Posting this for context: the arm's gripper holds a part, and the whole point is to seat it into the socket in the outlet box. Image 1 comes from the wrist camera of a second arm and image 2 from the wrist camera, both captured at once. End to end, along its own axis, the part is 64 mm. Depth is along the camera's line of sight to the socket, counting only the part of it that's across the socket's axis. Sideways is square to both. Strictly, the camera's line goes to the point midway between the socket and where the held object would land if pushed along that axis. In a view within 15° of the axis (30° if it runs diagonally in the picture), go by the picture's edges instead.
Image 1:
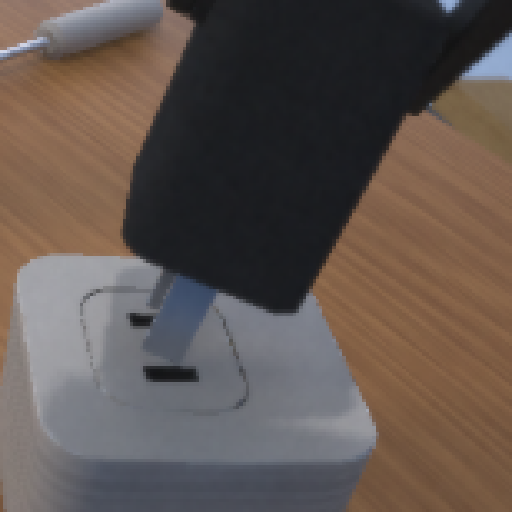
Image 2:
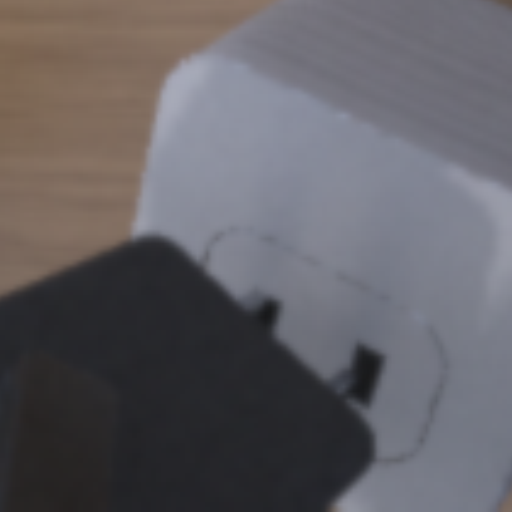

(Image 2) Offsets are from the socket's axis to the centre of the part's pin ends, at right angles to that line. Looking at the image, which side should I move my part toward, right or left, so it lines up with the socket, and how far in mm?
Right, 2 mm
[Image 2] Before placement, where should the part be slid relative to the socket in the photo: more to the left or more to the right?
It should be slid more to the right.
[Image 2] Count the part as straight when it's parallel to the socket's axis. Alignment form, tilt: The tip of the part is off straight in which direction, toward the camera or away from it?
The tip is off straight by 11° away from the camera.
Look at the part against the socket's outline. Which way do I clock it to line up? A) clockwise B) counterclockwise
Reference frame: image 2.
B
